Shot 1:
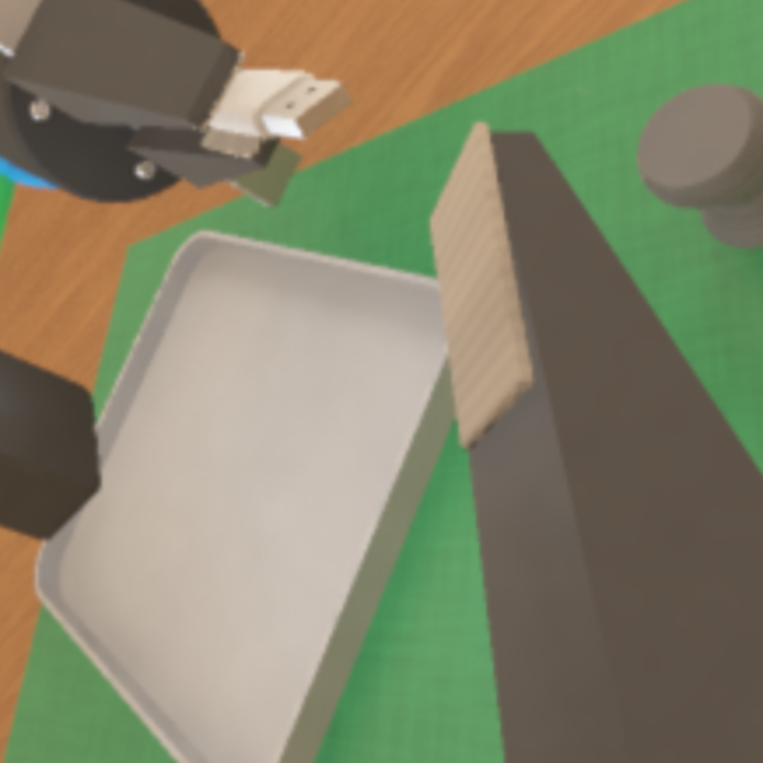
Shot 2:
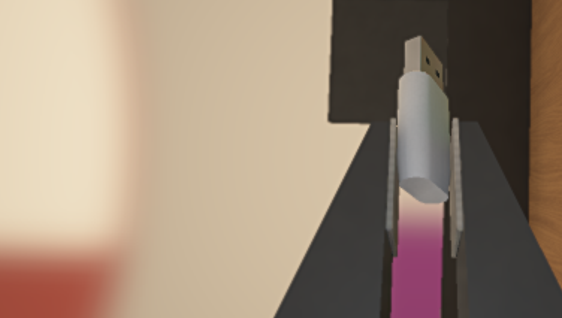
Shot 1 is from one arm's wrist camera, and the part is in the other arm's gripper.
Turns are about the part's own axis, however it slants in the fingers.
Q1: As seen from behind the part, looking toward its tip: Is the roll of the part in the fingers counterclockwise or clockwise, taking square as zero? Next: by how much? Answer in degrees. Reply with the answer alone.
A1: 28° counterclockwise

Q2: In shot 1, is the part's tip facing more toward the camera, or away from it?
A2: toward

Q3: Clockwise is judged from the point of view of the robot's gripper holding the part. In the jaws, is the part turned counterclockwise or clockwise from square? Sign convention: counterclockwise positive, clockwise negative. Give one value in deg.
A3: +28

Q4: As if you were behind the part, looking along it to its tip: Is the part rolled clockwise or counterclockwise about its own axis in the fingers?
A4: counterclockwise

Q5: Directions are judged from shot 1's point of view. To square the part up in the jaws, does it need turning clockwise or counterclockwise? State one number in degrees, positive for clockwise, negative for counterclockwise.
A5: -28
